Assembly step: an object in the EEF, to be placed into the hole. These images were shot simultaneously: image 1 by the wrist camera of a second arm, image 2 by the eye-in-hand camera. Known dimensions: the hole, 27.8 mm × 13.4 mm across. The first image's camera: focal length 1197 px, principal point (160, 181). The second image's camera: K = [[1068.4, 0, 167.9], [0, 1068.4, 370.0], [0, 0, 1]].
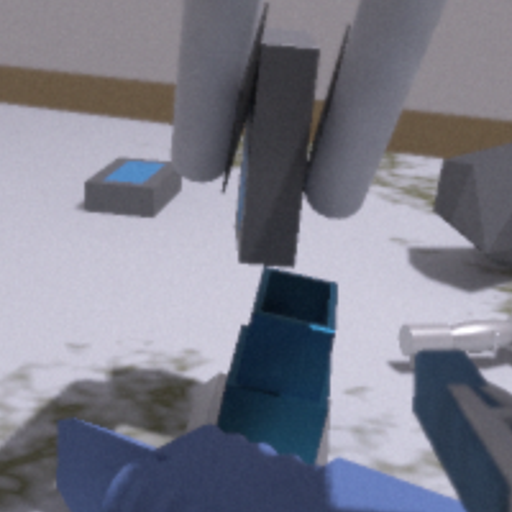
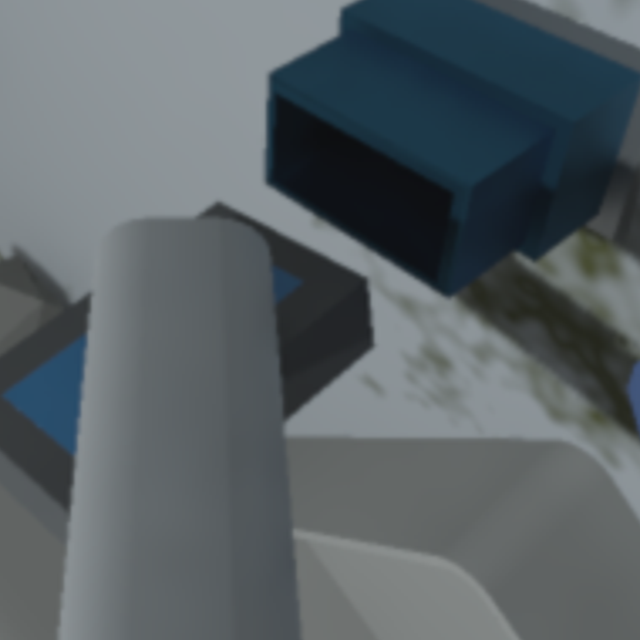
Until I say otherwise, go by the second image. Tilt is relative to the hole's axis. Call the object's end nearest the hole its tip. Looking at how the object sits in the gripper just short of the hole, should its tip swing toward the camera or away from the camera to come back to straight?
Its tip should swing 4° away from the camera.

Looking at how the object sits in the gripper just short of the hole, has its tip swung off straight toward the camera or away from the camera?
Its tip has swung 4° toward the camera.

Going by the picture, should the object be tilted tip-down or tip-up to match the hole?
tip-down

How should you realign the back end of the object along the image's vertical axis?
Tilt it up

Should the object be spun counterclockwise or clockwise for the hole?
Clockwise

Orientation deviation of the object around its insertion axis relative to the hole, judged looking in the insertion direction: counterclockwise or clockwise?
counterclockwise

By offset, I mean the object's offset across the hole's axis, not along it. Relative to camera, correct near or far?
Near

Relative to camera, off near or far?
Far

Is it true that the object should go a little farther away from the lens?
No

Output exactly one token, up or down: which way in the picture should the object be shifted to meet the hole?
up

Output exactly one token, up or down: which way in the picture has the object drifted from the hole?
down

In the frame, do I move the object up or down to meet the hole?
up

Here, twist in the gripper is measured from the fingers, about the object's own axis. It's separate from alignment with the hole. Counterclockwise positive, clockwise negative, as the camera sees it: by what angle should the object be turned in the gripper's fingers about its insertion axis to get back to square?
-8°

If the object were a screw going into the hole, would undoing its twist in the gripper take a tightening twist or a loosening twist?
It would take a tightening twist of 8 degrees.

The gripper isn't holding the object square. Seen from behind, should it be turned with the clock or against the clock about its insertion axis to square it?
It should be turned with the clock.
